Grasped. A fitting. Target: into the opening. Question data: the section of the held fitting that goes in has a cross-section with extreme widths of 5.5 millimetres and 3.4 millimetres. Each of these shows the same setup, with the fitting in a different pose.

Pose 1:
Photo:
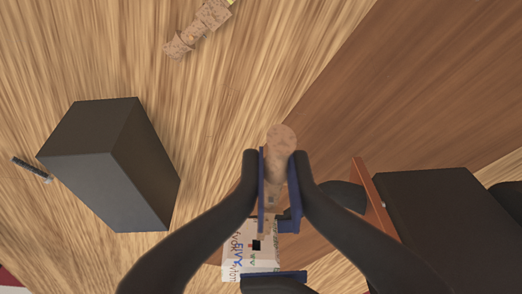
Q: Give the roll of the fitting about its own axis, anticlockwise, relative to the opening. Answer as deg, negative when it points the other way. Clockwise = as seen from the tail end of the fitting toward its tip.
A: -1
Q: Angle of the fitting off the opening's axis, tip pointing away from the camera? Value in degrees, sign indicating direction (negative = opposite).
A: 6
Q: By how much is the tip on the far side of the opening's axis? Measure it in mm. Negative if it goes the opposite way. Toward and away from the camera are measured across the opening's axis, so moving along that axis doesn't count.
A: 0
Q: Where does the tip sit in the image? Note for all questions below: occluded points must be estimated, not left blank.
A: (260, 236)
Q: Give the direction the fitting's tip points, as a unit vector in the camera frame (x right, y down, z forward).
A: [-0.11, 0.73, 0.67]

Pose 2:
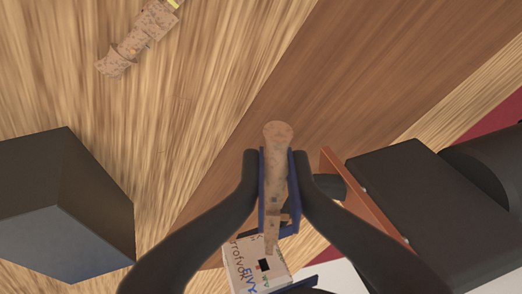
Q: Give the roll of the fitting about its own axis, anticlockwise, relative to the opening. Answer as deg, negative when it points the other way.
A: -19
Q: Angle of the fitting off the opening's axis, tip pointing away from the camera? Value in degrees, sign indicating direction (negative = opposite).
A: -6
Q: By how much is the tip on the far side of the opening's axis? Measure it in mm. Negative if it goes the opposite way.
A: 1
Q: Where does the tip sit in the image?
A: (268, 251)
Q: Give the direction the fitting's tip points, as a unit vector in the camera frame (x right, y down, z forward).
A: [-0.03, 0.84, 0.54]

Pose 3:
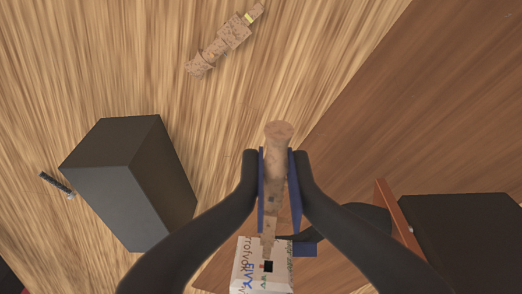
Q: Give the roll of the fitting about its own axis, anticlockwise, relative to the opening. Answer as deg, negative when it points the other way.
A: -4
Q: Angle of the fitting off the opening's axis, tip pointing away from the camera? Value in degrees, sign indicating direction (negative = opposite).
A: 0
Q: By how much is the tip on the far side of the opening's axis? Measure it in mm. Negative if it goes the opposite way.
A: 0
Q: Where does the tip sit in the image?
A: (266, 255)
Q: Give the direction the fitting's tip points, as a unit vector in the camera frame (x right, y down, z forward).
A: [-0.05, 0.87, 0.50]

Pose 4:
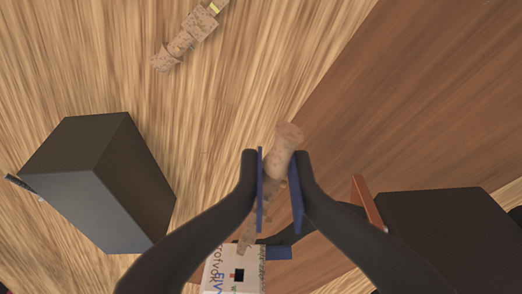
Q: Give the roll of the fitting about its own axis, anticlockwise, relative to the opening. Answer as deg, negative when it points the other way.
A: -2
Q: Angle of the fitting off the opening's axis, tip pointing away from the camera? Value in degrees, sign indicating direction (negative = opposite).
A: -1
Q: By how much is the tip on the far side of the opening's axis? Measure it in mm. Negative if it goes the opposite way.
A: 7
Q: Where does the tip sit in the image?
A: (239, 251)
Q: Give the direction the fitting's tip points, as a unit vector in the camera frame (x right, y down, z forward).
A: [-0.30, 0.82, 0.48]

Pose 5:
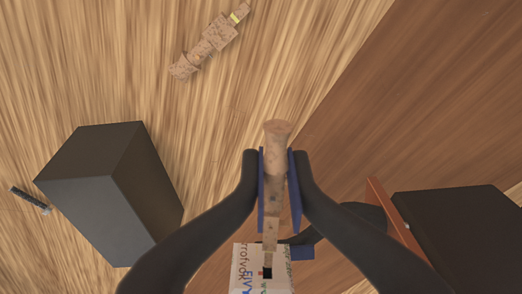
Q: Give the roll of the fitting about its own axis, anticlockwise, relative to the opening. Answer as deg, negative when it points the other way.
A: -4
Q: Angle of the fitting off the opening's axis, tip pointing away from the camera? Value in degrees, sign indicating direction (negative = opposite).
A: -5
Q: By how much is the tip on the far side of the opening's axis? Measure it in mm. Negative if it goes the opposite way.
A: 0
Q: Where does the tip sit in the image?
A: (268, 263)
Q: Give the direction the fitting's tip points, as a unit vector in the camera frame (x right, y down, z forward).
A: [-0.04, 0.91, 0.40]
